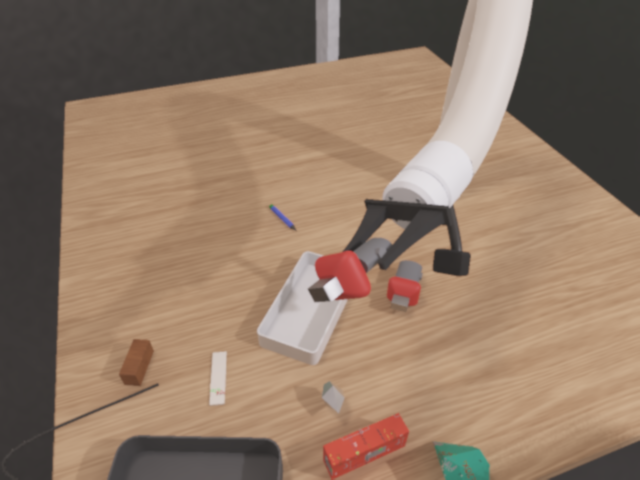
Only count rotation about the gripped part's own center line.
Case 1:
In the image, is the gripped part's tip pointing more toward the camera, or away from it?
toward
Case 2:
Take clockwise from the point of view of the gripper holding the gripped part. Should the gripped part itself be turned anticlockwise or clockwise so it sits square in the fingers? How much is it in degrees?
19° anticlockwise
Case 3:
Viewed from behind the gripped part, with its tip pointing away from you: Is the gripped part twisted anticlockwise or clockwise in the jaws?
clockwise
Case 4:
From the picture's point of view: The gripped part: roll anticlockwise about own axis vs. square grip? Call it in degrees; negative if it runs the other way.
19
